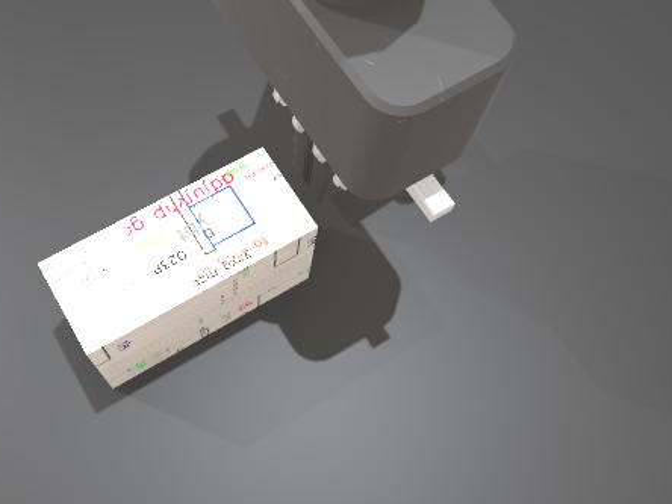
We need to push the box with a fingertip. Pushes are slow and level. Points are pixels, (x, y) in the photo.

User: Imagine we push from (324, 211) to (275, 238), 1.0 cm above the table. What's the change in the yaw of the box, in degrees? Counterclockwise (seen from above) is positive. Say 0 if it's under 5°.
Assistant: 0
